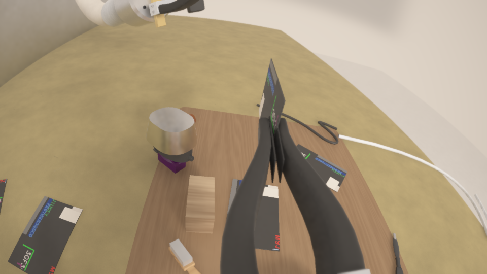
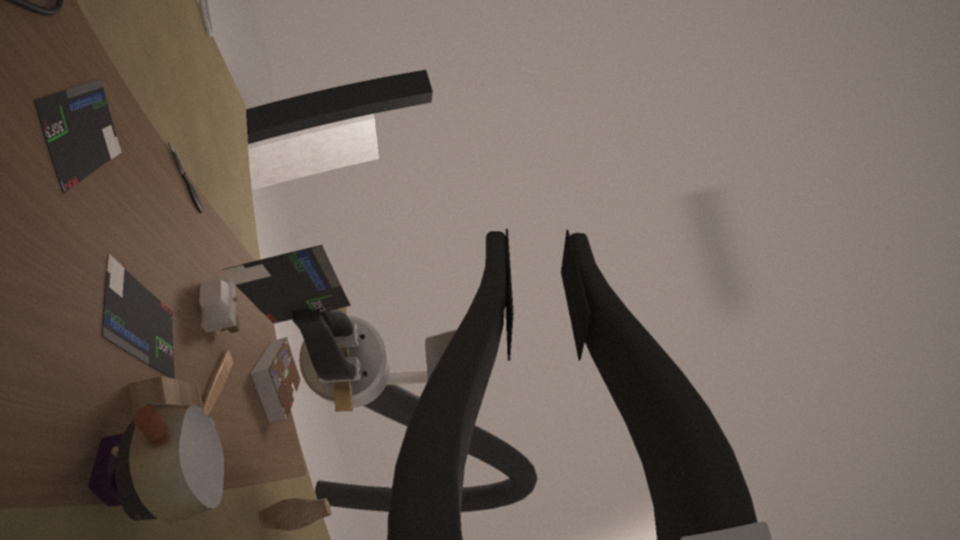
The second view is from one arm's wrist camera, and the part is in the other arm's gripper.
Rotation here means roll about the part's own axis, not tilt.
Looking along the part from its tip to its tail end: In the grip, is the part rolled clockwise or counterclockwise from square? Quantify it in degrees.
counterclockwise, 9°
